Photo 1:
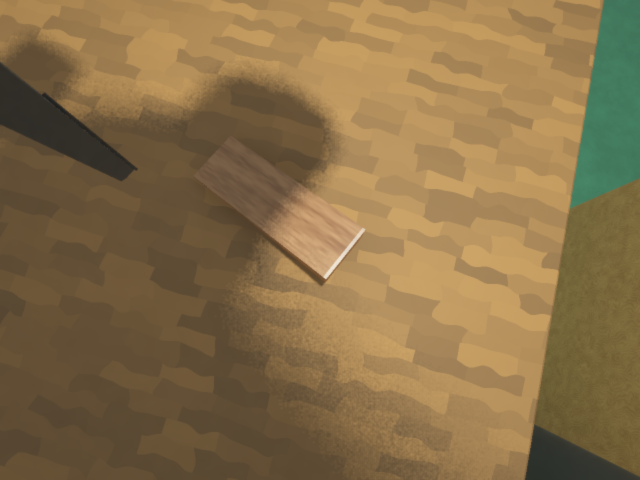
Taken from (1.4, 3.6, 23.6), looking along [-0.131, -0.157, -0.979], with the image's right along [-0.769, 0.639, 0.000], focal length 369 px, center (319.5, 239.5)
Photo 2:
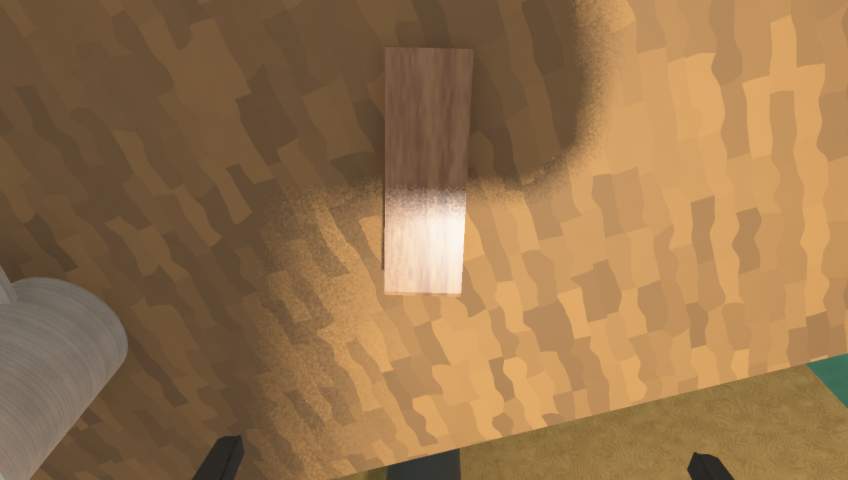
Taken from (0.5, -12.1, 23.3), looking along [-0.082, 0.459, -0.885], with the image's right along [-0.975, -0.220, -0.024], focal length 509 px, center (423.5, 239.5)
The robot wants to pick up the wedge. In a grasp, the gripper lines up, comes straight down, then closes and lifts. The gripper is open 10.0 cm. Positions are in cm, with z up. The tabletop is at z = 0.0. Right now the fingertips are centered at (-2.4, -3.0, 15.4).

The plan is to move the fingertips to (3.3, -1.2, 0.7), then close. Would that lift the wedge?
No.

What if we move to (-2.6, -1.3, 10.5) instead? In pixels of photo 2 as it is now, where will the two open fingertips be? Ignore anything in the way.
(297, 357) and (606, 368)
